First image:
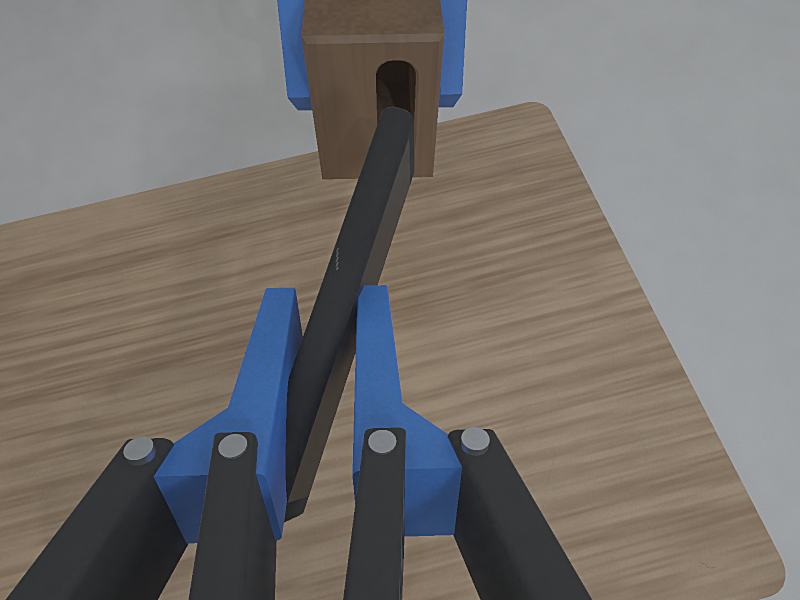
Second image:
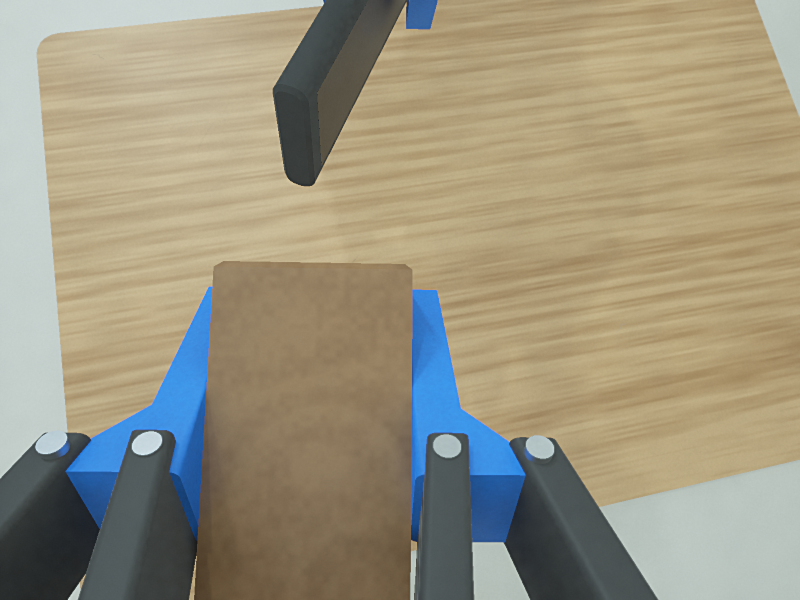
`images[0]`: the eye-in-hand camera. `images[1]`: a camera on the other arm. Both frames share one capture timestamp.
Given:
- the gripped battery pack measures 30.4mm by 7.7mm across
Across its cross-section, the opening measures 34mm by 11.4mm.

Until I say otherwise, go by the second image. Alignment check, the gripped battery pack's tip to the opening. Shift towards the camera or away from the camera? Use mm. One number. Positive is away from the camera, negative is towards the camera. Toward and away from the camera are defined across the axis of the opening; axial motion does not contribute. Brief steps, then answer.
The second image: tip at [293, 143], opening at [299, 284]
The first image: tip at [400, 141], opening at [395, 113]
Let g be the gap along the axis, d the offset away from the second image's camera, and s the offset to the right in the second image
s ≈ -2.4 mm
In the second image it looks 30.1 mm out along the axis: 0.98 g - 0.19 d = 30.1
In the first image it looks 6.8 mm out along the axis: 0.63 g + 0.77 d + 0.08 s = 6.8
Solving: g = 28.0 mm, d = -13.9 mm
Answer: 13.9

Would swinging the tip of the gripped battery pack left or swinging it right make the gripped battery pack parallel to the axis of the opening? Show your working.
Tip at [293, 143]
30 mm back along its center line: [343, 52]
If it were straight, that would be at [298, 16]
The difference has a component of 47.4 px right
At about 4.4 px/mm, that's 47.4 / 4.4 = 10.8 mm
Its rear end leans asin(10.8 / 30) = 21° that way, so its tip points left
Answer: right

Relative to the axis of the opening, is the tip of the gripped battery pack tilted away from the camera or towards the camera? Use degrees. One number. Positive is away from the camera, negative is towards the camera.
-15

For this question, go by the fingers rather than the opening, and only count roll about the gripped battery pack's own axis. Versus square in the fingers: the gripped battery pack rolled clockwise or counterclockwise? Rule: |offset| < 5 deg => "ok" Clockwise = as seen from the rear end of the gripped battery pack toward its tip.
ok

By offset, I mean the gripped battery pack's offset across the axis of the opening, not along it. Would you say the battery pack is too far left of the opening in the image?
Yes

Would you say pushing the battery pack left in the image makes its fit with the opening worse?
Yes
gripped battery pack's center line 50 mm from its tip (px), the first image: [338, 327]
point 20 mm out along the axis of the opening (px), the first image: [398, 160]
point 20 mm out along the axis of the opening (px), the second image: [302, 201]
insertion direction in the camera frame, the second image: [-0.01, 0.99, -0.15]
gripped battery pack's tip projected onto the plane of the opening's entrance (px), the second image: [288, 271]
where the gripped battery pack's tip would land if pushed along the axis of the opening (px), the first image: [396, 71]

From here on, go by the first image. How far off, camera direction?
14.2 mm too close to the camera.

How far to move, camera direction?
14.2 mm away from the camera.
